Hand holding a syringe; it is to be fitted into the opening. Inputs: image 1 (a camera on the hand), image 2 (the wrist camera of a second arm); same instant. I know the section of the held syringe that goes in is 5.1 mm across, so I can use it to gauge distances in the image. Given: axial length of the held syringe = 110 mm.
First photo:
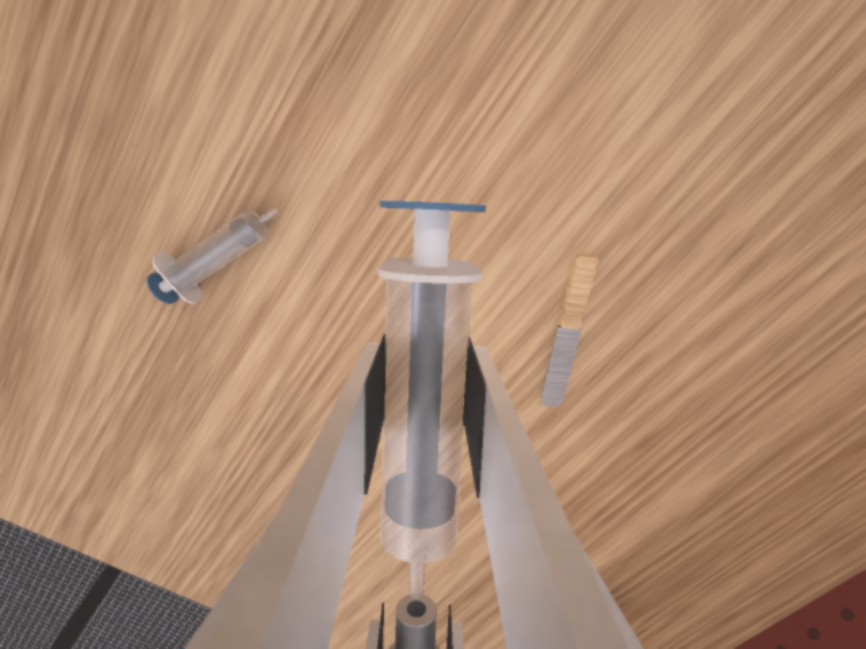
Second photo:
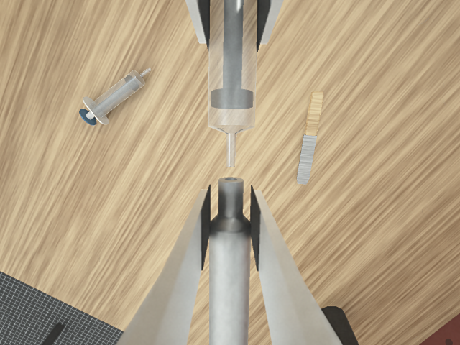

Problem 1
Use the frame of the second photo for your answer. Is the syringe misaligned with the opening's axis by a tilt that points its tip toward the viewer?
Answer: Yes
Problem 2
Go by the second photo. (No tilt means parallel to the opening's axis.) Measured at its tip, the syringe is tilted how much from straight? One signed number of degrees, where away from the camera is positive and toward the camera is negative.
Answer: -5°
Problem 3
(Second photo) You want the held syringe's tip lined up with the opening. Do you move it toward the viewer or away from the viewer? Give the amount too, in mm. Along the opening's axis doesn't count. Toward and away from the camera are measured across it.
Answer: Away, 0.2 mm
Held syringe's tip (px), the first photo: (416, 593)
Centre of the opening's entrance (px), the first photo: (416, 608)
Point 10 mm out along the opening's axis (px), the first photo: (417, 581)
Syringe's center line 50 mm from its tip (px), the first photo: (423, 433)
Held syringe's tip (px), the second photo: (230, 166)
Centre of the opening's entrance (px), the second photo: (230, 179)
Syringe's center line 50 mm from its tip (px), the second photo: (232, 55)
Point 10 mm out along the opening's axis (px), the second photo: (231, 158)
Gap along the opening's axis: 5.9 mm
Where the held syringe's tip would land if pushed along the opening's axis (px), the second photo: (230, 179)
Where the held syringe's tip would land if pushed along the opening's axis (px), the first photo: (415, 609)
